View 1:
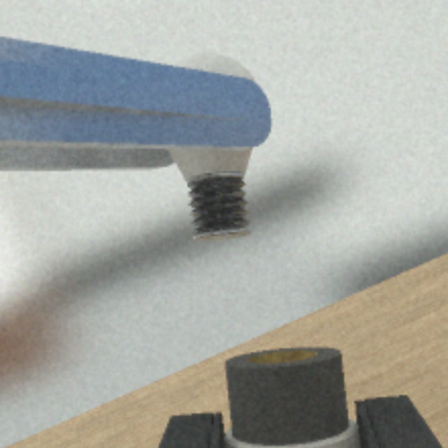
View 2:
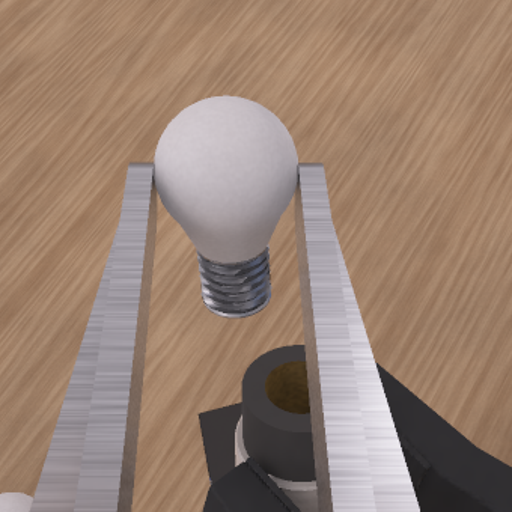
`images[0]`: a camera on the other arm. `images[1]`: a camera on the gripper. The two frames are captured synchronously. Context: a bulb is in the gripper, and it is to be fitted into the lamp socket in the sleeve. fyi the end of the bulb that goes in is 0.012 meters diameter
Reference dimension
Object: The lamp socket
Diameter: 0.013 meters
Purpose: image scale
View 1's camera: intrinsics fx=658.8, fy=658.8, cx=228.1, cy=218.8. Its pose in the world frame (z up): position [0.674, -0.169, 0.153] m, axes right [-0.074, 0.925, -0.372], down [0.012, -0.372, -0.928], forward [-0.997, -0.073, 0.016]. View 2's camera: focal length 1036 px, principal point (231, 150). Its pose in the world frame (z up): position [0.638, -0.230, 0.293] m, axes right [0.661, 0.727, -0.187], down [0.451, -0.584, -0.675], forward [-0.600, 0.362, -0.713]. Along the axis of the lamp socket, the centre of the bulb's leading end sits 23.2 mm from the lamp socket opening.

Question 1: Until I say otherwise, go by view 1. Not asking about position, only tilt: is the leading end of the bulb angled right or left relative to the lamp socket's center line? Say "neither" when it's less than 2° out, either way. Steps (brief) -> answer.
Leading end at (222, 237)
30 mm back along its center line: (205, 89)
If it were straight, that would be at (207, 87)
The difference has a component of 2.2 px left
At about 4.99 px/mm, that's 2.2 / 4.99 = 0.4 mm
Its back end leans asin(0.4 / 30) = 1° that way, so its leading end points right
Answer: neither

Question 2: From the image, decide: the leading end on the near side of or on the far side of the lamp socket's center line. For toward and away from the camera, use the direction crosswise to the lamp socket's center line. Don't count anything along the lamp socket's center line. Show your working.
View 1: leading end at (222, 237), lamp socket at (282, 356)
View 2: leading end at (237, 297), lamp socket at (300, 386)
Let g be the gap along the axis, d the offset away from view 1's camera, and s the offset to the right in view 1
s ≈ -9.1 mm
In view 1 it looks 23.9 mm out along the axis: 0.99 g + 0.15 d + 0.01 s = 23.9
In view 2 it looks -10.9 mm across the axis (right is positive): -0.75 d + 0.67 s = -10.9
Solving: g = 23.3 mm, d = 6.4 mm
Answer: far side

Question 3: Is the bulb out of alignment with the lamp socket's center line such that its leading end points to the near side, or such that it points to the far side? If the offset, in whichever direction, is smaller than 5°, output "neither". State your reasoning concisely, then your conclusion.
Leading end at (222, 237)
30 mm back along its center line: (205, 89)
If it were straight, that would be at (207, 87)
The difference has a component of 1.9 px to the far side
At about 1.31 px/mm, that's 1.9 / 1.31 = 1.5 mm
Its back end leans asin(1.5 / 30) = 3° that way, so its leading end points to the near side
Answer: neither
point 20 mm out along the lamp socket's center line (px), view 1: (271, 248)
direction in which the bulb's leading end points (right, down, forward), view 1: [0.11, 0.99, -0.11]
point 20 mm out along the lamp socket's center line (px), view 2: (301, 303)
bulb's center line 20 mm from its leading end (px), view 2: (228, 199)
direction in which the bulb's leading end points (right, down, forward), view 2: [0.07, 0.85, 0.53]
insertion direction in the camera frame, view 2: [0.02, 0.84, 0.55]
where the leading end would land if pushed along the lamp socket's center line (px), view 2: (239, 394)
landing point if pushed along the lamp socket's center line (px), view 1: (234, 356)

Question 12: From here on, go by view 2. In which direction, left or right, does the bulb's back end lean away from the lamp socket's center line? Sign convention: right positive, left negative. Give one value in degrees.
-3
